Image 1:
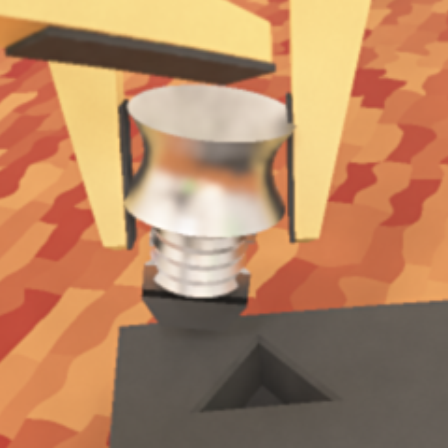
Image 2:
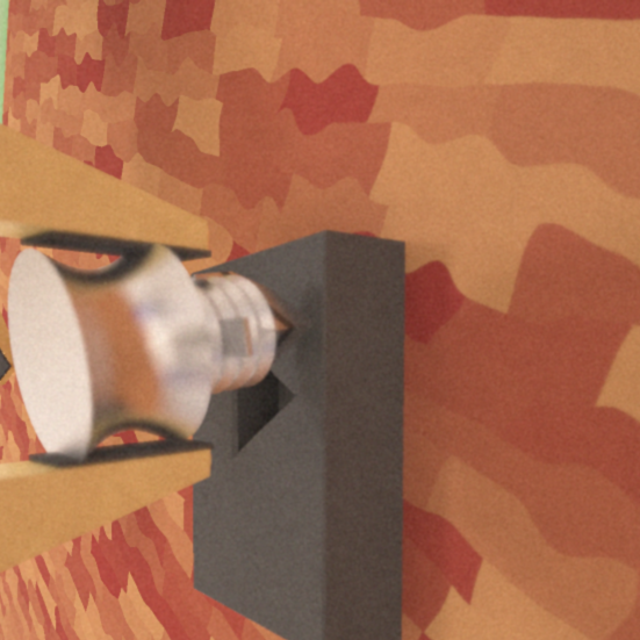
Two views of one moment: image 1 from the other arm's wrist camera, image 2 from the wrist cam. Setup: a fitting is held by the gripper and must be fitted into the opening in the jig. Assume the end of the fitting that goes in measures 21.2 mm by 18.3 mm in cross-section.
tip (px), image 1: (192, 319)
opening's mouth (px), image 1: (263, 380)
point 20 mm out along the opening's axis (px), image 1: (257, 292)
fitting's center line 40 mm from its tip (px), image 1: (210, 137)
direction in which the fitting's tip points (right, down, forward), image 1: [-0.15, 0.82, 0.56]
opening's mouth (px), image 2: (251, 395)
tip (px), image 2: (287, 323)
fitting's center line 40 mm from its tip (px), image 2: (79, 356)
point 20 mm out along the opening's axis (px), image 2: (164, 396)
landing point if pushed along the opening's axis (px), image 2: (303, 324)
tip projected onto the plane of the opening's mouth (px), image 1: (194, 334)
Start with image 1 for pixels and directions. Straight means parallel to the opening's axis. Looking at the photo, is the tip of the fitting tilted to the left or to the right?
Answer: To the left.
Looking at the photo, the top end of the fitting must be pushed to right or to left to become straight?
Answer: left
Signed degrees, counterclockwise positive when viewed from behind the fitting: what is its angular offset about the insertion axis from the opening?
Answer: -3
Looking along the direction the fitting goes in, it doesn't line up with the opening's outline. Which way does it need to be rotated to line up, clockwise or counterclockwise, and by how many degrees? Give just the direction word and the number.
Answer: counterclockwise 3
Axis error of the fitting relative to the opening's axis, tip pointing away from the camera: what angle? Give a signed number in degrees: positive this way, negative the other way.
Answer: -2
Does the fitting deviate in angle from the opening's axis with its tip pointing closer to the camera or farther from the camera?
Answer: closer
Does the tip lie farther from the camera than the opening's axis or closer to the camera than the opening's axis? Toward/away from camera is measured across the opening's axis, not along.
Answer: farther
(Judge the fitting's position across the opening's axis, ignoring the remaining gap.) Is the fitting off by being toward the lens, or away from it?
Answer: Away from the lens, 19.0 mm.
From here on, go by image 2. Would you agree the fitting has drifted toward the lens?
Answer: Yes
